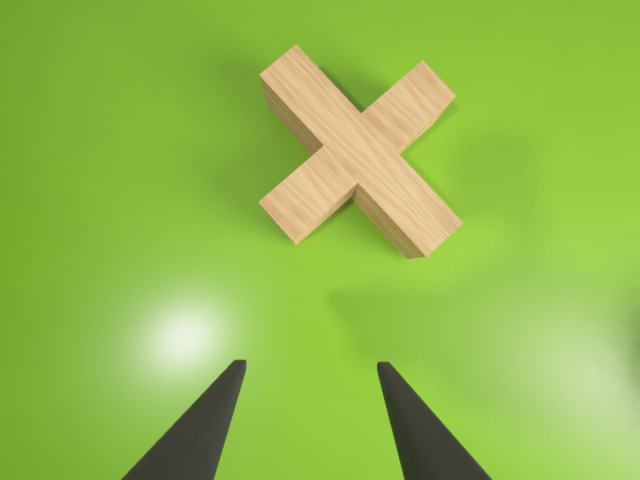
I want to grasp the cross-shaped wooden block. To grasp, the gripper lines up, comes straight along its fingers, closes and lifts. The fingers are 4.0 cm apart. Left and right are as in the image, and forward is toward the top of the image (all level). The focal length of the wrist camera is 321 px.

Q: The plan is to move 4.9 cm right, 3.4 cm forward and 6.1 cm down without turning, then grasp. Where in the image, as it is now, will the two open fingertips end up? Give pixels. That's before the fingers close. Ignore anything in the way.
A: (369, 259) and (447, 260)

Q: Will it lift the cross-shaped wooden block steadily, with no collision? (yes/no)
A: no
